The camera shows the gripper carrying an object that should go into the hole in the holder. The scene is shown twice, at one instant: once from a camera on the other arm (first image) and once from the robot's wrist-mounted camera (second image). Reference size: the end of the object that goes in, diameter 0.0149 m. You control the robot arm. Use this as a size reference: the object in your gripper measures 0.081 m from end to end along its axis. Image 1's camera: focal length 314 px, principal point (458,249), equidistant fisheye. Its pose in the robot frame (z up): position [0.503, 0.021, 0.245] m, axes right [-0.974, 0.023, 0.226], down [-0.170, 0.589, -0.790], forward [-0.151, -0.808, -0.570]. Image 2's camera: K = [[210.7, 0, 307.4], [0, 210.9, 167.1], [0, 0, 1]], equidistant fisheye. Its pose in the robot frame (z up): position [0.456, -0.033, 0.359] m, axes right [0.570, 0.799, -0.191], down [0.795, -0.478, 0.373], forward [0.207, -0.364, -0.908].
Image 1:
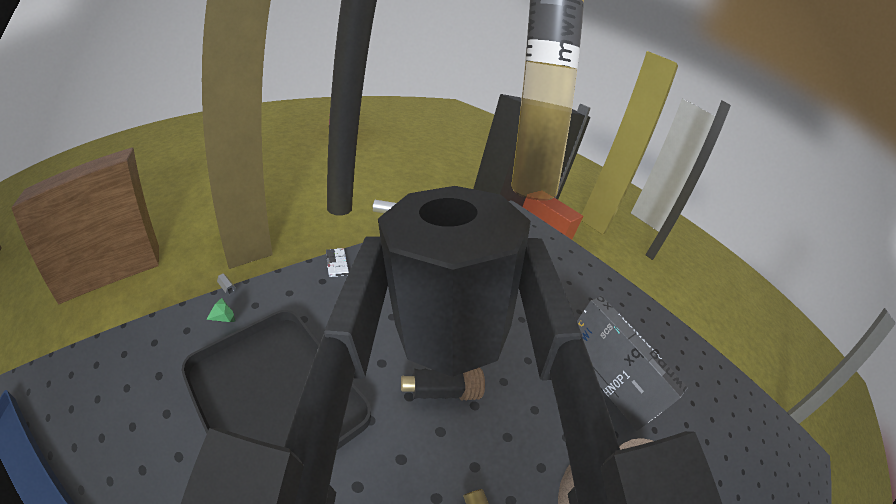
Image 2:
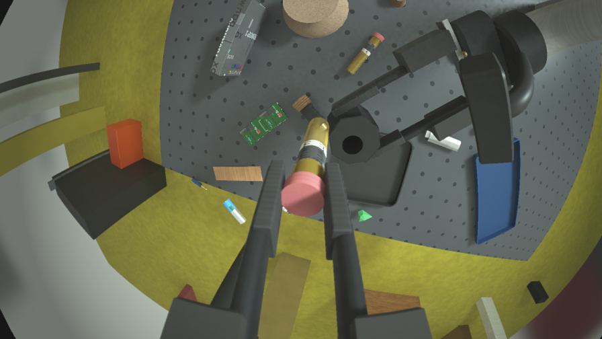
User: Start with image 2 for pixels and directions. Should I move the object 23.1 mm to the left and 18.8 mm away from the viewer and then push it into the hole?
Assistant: Not yet. That move goes the wrong way. Tilt the object's back end 3.5° to the right, pivoting on its tip. Shift the object 23.1 mm to the right and 18.8 mm away from the viewer. Then guide it straight in.
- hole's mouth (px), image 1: (448,211)
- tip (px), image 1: (533,191)
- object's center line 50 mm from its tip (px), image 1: (554,32)
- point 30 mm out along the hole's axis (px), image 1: (448,102)
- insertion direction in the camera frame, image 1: [-0.02, 0.81, 0.59]
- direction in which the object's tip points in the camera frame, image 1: [-0.05, 0.84, 0.55]
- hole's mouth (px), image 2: (352,145)
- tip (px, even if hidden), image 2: (318,126)
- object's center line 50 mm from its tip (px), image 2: (311,161)
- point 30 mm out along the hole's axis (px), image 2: (358,165)
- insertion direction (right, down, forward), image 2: [0.07, -0.53, 0.84]
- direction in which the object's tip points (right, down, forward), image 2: [0.13, -0.53, 0.84]
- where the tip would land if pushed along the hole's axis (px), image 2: (319,126)
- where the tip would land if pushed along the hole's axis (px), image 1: (533,193)
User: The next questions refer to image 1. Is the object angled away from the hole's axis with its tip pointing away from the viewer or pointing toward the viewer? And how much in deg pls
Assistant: toward, 3.2°
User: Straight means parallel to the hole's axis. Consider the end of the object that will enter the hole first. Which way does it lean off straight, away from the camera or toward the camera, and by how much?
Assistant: Toward the camera, 3.2°
